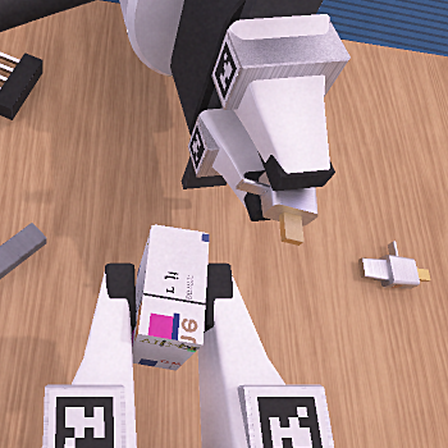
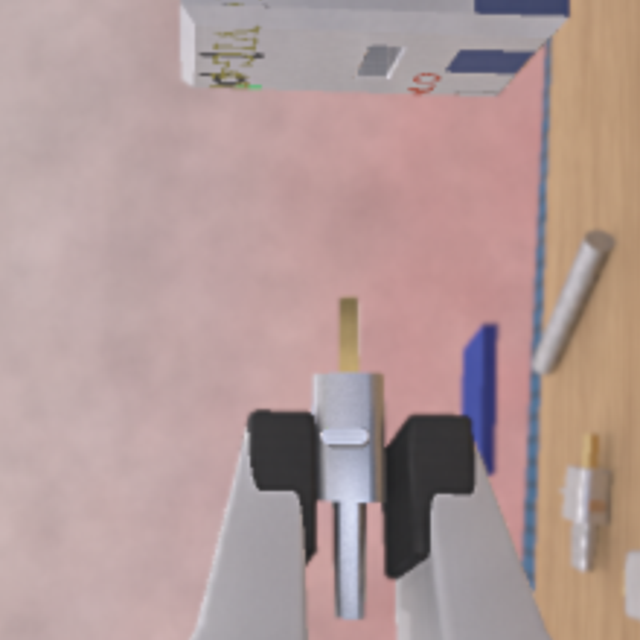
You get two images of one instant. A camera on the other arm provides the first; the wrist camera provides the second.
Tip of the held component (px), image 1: [292, 242]
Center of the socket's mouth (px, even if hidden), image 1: [167, 255]
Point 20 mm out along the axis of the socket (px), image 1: [173, 197]
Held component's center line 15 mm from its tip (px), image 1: [288, 201]
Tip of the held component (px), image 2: [348, 301]
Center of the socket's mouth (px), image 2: [379, 63]
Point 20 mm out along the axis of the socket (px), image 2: [374, 308]
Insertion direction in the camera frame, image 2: [0.02, -1.00, 0.03]
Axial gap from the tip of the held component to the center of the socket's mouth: 1.37 cm
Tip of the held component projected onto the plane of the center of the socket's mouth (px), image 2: [351, 189]
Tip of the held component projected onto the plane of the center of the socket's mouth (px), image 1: [294, 282]

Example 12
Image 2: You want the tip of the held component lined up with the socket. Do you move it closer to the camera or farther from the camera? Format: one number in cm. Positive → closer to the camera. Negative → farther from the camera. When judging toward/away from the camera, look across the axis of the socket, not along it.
3.82

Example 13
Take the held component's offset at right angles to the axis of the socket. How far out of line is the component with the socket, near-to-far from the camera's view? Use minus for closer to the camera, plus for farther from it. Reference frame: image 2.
+38.2 mm

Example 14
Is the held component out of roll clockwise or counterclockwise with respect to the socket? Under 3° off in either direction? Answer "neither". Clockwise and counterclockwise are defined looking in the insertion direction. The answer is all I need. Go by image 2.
Counterclockwise

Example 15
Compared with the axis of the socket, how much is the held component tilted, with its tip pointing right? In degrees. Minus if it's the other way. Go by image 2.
-1

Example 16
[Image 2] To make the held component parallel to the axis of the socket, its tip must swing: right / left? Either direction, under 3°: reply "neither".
neither

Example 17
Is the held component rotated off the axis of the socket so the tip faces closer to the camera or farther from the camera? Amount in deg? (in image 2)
Farther, 2°

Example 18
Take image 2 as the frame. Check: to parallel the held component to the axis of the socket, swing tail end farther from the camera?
Yes

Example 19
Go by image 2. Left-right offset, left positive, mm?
2.5 mm

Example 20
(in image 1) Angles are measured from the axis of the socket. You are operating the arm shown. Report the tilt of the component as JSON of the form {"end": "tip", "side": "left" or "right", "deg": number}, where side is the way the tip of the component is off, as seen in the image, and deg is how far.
{"end": "tip", "side": "right", "deg": 3}

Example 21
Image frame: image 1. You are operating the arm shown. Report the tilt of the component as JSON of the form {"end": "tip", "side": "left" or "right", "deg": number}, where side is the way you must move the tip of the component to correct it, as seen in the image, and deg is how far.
{"end": "tip", "side": "left", "deg": 3}

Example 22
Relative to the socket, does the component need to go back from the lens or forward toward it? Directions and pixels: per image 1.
Forward toward the lens, 15.6 mm.

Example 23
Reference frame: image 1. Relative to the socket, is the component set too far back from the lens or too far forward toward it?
Too far back from the lens, 15.6 mm.
